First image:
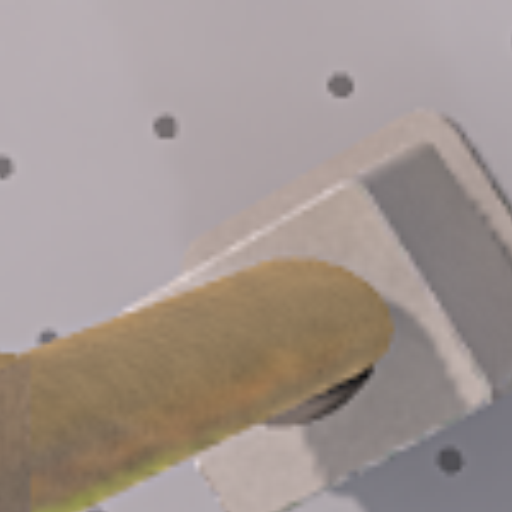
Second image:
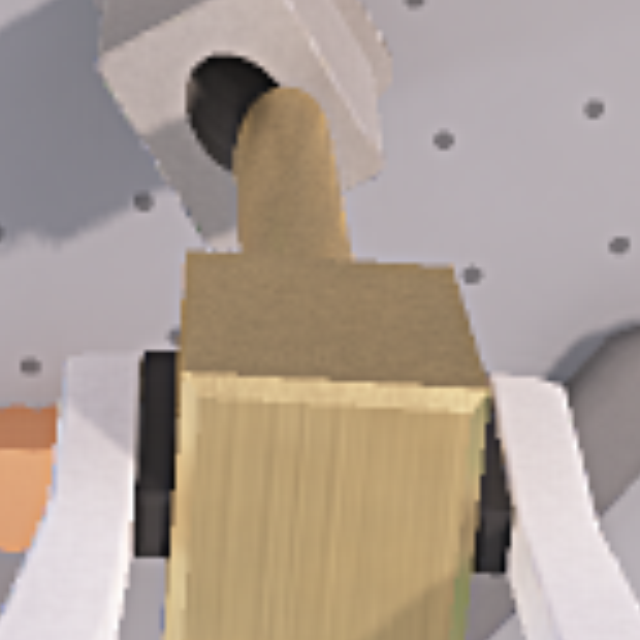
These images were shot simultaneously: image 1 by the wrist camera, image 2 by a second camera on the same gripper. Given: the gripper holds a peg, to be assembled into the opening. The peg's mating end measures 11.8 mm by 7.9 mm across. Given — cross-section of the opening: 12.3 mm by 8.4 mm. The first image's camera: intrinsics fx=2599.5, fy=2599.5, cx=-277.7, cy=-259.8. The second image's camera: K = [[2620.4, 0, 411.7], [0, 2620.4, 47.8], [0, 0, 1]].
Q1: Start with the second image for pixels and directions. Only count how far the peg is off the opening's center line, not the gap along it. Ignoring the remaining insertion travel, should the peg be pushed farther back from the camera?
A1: No.

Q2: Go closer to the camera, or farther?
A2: Closer.

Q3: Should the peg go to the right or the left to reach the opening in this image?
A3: The left

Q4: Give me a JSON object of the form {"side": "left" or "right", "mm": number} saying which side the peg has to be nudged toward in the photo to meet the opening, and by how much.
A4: {"side": "left", "mm": 3}

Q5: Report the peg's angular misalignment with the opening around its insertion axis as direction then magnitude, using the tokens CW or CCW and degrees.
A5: CW 33.6

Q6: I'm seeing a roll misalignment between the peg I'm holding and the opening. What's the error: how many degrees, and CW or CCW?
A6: 33.6° CW

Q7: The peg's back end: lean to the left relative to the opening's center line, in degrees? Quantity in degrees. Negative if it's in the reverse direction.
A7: -0.8

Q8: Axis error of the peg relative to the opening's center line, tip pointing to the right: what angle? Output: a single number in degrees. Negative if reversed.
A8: -0.8

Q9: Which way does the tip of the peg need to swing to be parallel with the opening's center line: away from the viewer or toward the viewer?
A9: Toward
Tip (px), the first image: [307, 317]
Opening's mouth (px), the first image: [296, 358]
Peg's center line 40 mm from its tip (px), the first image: [18, 443]
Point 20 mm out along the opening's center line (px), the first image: [211, 422]
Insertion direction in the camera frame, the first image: [0.46, 0.01, 0.89]
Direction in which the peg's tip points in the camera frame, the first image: [0.57, 0.01, 0.82]
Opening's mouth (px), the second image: [242, 118]
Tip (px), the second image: [283, 155]
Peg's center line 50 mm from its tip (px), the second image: [306, 362]
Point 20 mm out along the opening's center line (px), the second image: [243, 218]
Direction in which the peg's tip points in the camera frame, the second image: [-0.08, -0.23, 0.97]
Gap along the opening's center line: 4 mm
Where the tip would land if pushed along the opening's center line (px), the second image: [282, 139]
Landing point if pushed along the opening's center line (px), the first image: [320, 308]

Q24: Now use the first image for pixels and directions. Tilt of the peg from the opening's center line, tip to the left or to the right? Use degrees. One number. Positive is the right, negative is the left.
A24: 7.9

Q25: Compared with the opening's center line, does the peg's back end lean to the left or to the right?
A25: Left
